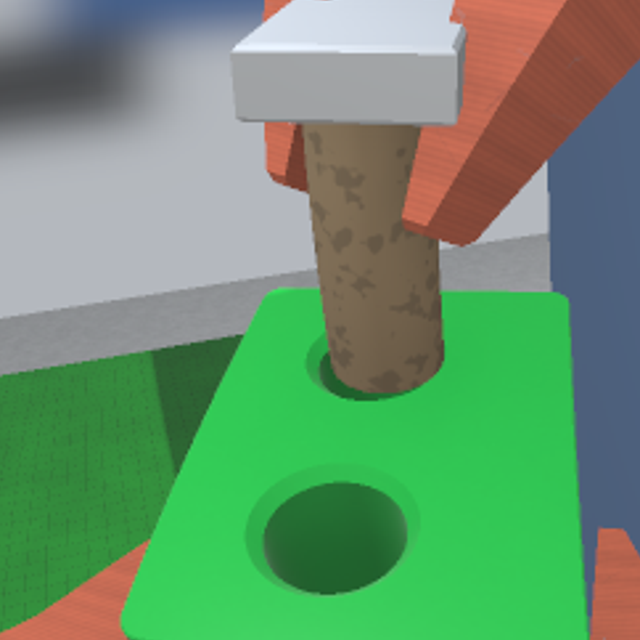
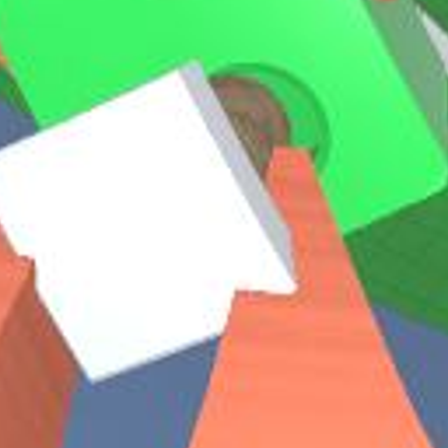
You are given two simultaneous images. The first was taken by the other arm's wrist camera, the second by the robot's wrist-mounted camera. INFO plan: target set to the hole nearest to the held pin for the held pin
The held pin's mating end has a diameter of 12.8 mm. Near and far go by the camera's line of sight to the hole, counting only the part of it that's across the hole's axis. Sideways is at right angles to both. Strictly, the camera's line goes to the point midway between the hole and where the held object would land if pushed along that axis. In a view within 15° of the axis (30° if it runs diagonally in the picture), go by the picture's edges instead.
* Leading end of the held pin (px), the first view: (387, 356)
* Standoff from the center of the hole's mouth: 0.9 mm

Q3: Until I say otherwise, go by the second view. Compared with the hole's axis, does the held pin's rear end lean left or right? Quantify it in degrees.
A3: Left, 2°

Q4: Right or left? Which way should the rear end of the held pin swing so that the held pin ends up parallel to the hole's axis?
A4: Right

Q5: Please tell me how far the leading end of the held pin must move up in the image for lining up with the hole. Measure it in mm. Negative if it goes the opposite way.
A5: -0.5

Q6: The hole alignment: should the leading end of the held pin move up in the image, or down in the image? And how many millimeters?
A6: Down, 0.5 mm
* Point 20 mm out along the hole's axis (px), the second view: (218, 184)
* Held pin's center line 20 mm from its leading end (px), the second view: (185, 179)
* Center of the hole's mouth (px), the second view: (255, 136)
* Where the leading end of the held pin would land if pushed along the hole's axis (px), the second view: (234, 130)
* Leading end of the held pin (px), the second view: (232, 132)
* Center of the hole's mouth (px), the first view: (375, 355)
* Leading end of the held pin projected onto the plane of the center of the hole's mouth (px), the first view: (388, 363)
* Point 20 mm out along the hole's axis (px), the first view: (355, 192)
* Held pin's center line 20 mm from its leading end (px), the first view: (372, 191)

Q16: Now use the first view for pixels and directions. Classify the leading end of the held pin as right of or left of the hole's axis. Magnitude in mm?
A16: Right, 1.4 mm

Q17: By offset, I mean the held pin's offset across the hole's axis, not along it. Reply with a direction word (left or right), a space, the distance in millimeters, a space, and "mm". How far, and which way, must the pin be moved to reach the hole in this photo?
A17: left 1.4 mm

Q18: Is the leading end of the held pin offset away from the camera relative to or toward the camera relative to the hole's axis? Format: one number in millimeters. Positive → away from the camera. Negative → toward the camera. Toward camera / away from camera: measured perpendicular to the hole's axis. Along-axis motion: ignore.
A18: -1.9
